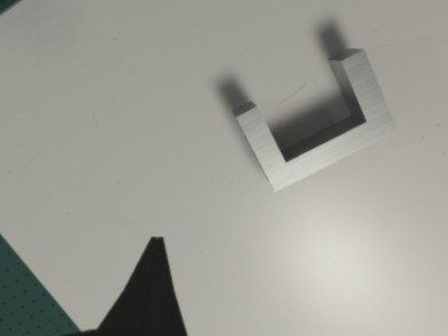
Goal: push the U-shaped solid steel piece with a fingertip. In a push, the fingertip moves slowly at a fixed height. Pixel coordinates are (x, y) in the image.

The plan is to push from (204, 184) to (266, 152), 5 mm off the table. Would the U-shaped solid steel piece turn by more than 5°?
No
